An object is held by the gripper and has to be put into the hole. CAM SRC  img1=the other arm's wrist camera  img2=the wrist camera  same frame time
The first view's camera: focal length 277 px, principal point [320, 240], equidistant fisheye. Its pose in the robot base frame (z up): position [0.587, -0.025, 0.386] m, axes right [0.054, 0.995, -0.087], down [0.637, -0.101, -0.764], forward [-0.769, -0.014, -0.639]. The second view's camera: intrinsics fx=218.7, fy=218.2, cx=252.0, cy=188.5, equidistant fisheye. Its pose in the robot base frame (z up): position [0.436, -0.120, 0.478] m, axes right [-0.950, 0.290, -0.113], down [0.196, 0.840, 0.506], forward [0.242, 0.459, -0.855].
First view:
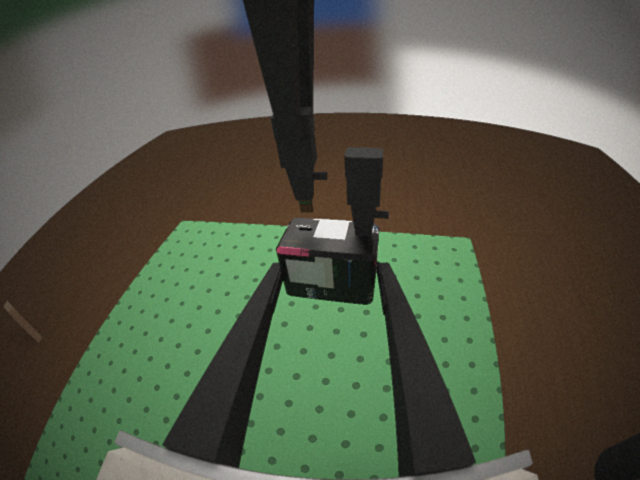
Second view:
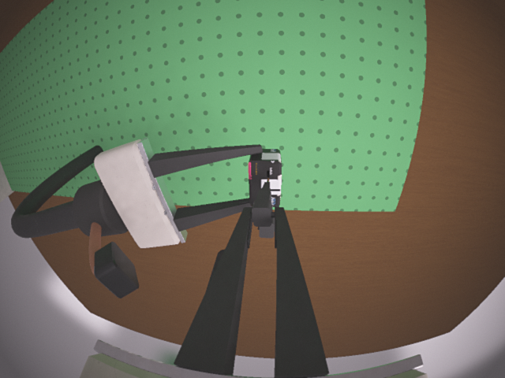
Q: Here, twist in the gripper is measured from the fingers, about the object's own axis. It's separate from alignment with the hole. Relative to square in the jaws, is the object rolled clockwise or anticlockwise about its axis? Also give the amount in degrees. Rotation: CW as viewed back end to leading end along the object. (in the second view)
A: Unclear from this view: somewhere between 9.0° clockwise and 20.0° anticlockwise. I'd look again from closer, or from another side.
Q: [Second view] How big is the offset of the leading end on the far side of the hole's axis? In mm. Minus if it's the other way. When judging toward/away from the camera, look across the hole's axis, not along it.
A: +1.9
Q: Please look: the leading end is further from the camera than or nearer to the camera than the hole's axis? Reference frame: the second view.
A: further
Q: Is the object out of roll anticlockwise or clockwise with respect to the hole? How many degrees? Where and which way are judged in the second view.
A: Unclear from this view: probably between 1.0° anticlockwise and 29.0° anticlockwise. I'd look again from closer, or from another side.
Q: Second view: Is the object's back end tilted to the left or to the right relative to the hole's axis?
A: left
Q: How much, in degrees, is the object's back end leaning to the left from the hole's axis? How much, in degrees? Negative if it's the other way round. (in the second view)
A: +4.2
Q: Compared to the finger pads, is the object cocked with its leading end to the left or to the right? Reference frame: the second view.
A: right
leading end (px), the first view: [306, 211]
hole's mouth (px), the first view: [305, 229]
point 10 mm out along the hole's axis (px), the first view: [303, 213]
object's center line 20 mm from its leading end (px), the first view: [301, 177]
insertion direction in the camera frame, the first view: [0.08, 0.79, 0.61]
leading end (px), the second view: [268, 181]
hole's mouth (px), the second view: [268, 174]
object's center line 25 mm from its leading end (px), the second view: [265, 196]
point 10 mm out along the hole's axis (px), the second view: [268, 179]
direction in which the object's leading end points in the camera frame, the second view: [0.15, -0.50, 0.85]
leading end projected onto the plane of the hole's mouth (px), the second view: [268, 175]
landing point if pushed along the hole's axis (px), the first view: [309, 228]
